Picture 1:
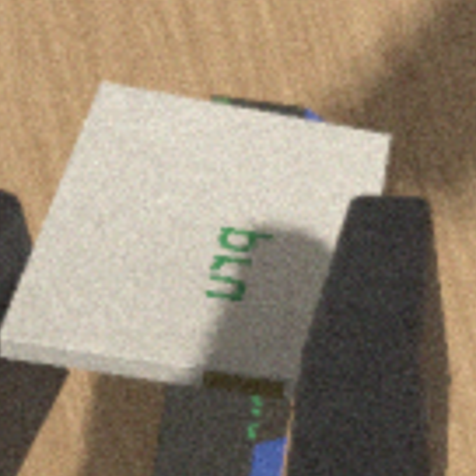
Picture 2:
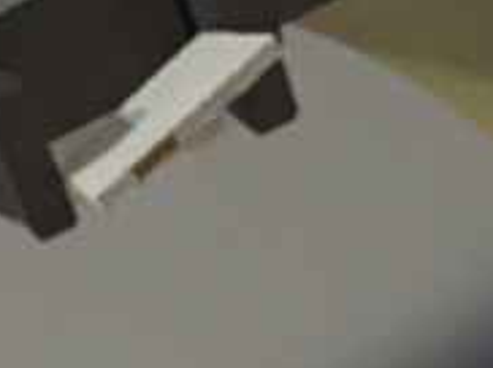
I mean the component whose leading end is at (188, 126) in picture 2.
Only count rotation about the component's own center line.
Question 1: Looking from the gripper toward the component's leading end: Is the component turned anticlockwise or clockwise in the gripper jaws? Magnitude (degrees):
16° clockwise

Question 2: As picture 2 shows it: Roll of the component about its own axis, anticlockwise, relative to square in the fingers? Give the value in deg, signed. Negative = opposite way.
16

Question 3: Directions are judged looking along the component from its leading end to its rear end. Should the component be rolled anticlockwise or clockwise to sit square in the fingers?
clockwise

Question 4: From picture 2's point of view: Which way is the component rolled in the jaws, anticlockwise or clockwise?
anticlockwise
